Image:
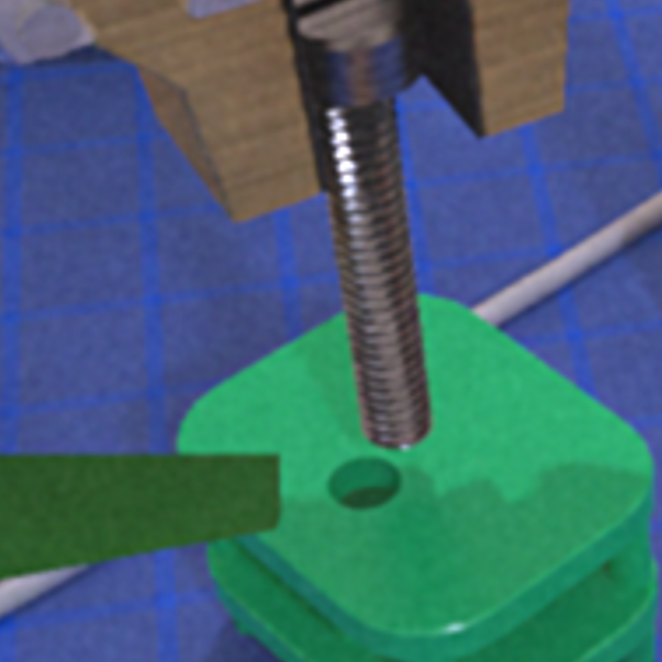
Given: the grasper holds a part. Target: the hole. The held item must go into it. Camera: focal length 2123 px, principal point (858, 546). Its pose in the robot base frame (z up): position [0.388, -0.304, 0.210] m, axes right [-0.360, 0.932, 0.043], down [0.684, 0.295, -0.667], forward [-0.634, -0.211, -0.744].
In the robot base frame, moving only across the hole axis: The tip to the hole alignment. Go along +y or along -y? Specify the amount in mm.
3.6 mm -y
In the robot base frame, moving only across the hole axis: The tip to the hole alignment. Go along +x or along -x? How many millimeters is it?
3.0 mm +x
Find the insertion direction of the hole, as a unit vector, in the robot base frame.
[0.00, 0.00, -1.00]
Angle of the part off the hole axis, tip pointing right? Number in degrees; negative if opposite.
-1
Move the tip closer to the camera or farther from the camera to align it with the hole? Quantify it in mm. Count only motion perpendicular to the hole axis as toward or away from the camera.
0.3 mm closer
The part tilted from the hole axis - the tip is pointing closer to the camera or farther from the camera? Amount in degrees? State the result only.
0°
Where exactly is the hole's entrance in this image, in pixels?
(364, 482)
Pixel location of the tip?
(398, 427)
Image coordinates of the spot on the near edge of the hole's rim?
(369, 508)
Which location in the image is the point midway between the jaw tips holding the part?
(362, 112)
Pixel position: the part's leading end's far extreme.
(393, 404)
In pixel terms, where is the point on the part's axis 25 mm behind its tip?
(374, 252)
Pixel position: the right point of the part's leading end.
(432, 422)
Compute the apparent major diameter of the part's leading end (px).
70
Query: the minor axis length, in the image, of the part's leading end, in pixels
48
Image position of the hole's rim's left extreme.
(327, 488)
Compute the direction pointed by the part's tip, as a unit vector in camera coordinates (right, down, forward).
[-0.06, 0.68, 0.73]
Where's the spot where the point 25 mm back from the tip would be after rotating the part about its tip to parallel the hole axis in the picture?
(369, 253)
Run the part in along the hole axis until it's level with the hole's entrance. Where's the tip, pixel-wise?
(405, 474)
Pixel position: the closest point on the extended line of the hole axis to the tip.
(356, 435)
